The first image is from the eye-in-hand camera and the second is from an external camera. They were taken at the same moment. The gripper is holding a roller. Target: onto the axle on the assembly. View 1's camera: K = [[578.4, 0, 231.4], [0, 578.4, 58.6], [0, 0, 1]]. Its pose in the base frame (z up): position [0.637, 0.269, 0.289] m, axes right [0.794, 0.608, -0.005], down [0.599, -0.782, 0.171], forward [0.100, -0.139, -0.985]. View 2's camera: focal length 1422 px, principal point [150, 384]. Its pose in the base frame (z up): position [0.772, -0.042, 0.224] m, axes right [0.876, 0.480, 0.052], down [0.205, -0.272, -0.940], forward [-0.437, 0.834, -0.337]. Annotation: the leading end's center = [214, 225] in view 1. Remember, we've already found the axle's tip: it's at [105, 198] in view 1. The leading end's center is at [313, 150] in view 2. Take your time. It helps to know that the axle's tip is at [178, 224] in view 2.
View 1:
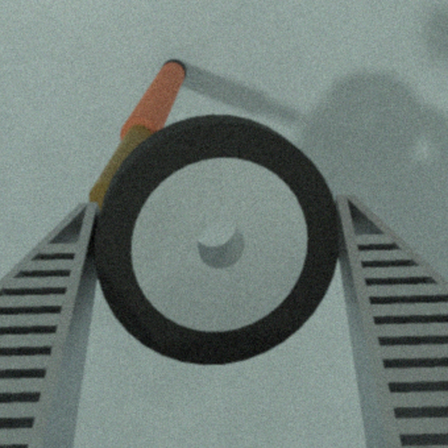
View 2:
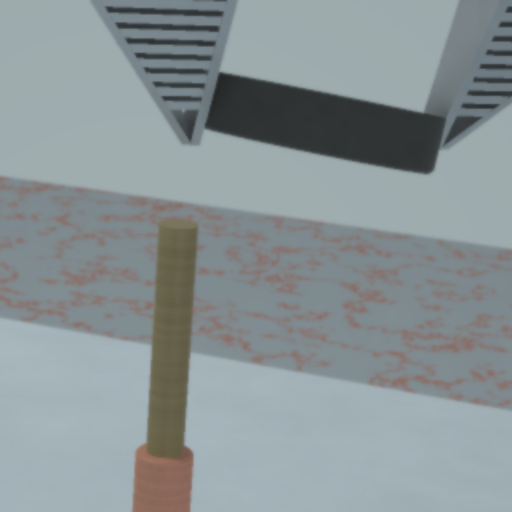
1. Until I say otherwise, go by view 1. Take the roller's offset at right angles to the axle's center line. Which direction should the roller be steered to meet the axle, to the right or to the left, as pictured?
It should be steered to the left.
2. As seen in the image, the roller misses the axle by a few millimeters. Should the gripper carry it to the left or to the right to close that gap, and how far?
To the left, 25.1 mm
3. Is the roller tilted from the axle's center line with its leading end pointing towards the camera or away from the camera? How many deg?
away, 9°
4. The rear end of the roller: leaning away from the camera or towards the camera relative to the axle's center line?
towards
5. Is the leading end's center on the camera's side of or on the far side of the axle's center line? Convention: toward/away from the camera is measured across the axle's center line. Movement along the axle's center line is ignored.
camera's side
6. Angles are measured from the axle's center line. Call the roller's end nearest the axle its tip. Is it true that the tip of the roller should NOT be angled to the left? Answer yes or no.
yes
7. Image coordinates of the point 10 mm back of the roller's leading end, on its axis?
[220, 243]
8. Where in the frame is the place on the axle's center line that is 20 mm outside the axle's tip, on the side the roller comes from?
[84, 238]
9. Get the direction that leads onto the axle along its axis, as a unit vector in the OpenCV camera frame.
[0.01, -0.17, 0.99]
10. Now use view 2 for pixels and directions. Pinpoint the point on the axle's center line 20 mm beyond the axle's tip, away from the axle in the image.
[184, 123]
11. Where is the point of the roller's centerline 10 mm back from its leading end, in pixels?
[324, 99]
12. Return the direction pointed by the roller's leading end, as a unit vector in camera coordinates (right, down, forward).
[-0.20, 0.96, 0.21]
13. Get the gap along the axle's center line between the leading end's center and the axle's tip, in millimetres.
15.4 mm
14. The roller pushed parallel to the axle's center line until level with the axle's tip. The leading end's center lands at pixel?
[306, 225]
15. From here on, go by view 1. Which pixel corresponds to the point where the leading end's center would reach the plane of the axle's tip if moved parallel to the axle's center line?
[216, 196]
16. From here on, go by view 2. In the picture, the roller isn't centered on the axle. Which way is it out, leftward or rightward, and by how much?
Rightward, 25.6 mm
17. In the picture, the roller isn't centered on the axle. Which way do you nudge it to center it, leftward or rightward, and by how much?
Leftward, 25.6 mm
